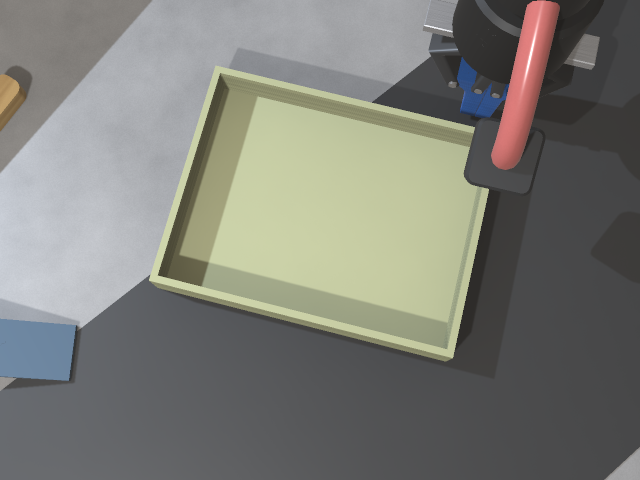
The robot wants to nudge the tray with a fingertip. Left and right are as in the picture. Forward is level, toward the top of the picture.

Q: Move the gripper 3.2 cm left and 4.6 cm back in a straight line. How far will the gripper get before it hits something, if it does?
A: About 1.6 cm
